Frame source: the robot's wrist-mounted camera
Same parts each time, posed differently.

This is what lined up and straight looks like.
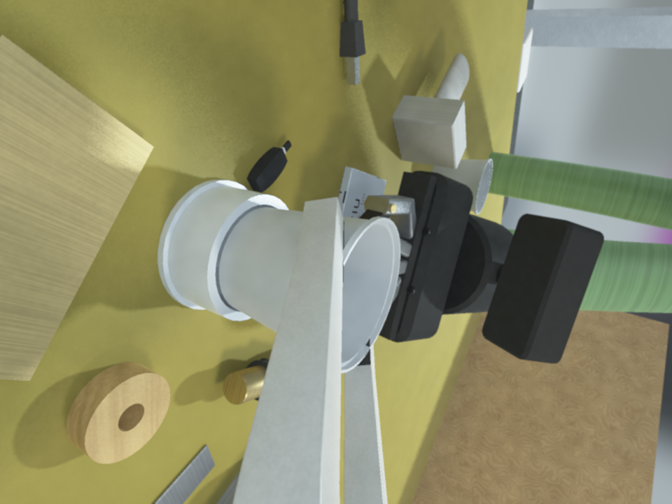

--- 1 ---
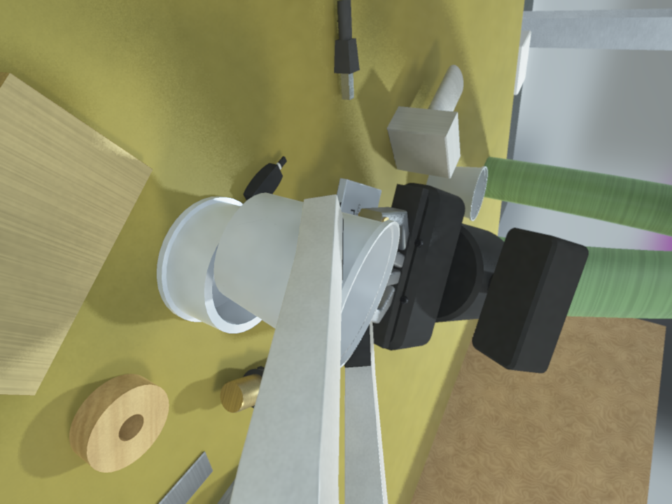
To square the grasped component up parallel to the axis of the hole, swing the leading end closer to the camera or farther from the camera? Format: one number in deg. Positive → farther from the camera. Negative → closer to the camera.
10
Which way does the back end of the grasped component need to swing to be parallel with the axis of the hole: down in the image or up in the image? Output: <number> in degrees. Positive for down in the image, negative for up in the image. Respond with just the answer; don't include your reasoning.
-5
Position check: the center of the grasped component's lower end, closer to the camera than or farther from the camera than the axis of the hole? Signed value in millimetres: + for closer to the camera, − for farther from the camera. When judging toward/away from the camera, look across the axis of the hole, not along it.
13.0

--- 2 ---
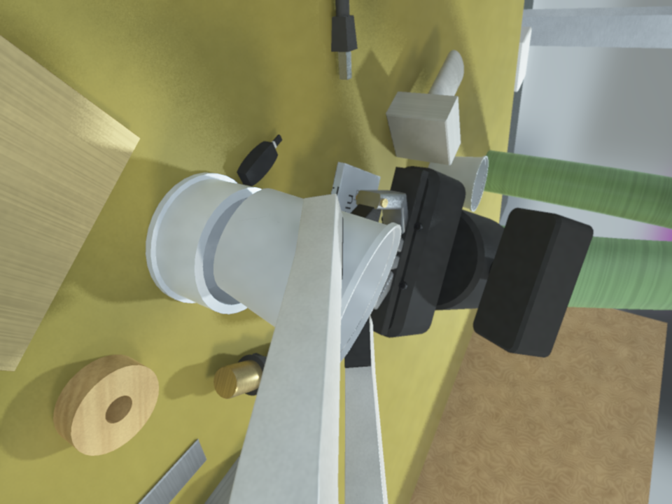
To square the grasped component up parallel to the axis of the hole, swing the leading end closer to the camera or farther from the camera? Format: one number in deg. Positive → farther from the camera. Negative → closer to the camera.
12
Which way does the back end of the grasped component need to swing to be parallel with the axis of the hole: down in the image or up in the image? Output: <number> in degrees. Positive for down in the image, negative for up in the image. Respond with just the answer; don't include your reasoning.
-8
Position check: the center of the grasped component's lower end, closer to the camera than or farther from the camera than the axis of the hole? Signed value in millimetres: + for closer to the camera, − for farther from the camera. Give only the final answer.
6.8

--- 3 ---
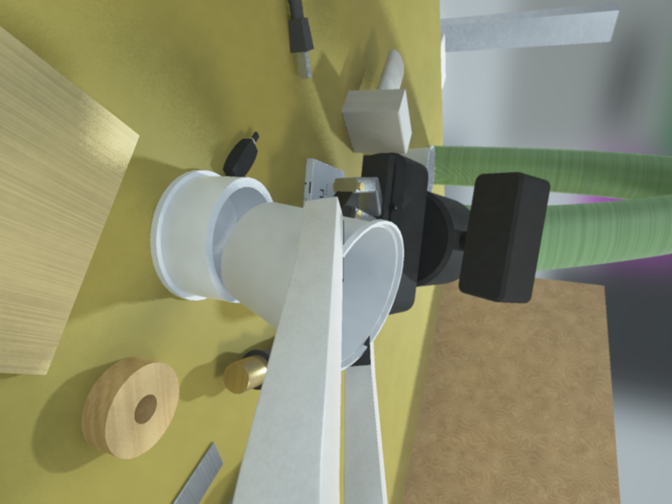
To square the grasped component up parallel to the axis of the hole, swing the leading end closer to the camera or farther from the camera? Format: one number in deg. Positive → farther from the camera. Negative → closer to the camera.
-10
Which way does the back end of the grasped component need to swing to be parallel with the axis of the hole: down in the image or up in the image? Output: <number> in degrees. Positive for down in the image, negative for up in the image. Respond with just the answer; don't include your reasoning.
-13
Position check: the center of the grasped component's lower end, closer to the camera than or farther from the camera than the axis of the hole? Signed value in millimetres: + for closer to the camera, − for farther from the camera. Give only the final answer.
0.9

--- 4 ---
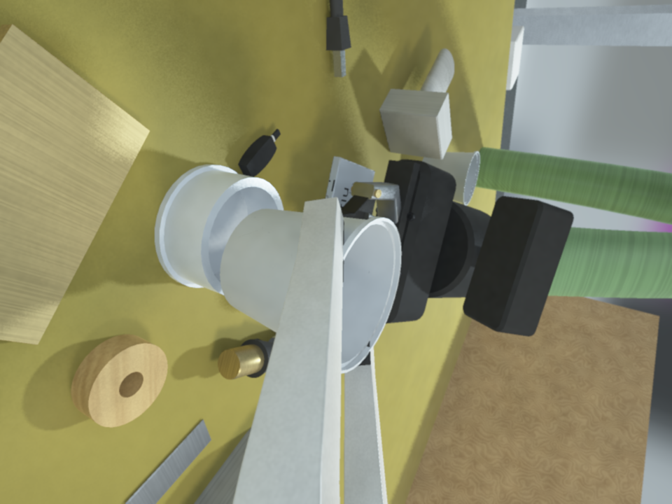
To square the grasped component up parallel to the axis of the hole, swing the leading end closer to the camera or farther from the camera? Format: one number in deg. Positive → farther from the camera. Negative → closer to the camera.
-2
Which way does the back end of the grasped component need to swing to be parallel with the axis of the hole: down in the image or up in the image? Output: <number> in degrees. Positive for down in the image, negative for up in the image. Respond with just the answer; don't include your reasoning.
0
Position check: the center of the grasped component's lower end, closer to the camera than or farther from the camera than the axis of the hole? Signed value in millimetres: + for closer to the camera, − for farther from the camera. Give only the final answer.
4.4

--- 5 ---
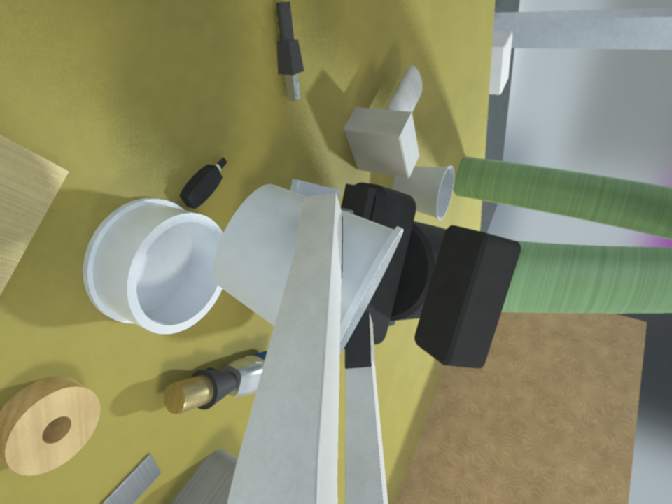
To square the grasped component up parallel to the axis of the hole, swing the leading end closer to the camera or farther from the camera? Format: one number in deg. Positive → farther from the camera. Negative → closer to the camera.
18
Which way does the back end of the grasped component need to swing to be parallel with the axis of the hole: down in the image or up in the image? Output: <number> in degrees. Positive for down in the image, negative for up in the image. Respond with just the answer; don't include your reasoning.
-10
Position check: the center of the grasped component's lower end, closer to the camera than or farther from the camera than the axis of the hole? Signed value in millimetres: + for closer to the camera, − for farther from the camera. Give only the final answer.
7.6

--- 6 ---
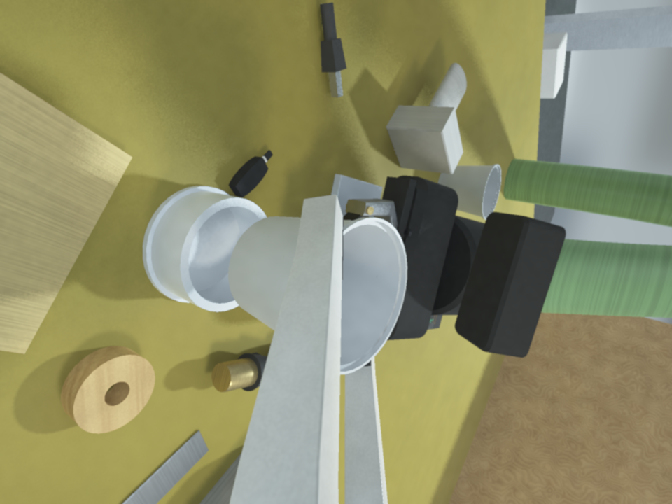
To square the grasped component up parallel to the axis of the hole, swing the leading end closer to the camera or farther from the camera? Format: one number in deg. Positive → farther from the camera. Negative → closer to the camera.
-6
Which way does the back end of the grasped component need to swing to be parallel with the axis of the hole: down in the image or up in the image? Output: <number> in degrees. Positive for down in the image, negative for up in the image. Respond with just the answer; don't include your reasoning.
0
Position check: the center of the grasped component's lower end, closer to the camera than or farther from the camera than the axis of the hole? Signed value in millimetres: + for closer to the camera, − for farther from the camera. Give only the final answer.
-2.2

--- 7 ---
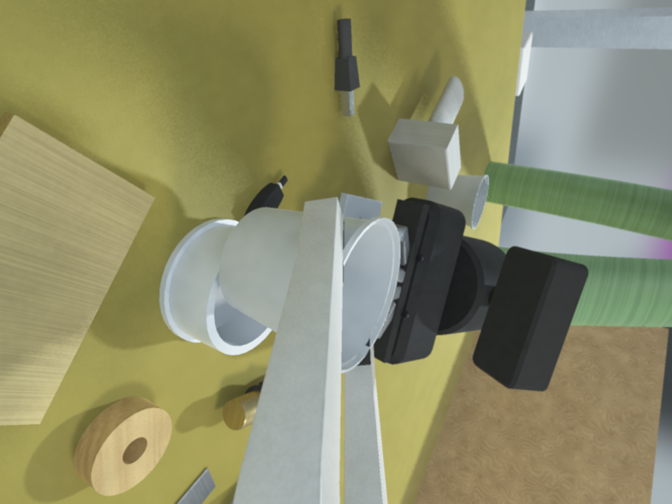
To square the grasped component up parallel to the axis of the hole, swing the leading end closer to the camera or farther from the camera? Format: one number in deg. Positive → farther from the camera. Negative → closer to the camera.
0
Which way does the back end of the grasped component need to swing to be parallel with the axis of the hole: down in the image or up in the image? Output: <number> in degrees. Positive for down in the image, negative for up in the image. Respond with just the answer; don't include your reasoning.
0
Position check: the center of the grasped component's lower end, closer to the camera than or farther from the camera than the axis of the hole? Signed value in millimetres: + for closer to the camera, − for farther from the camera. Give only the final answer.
9.4
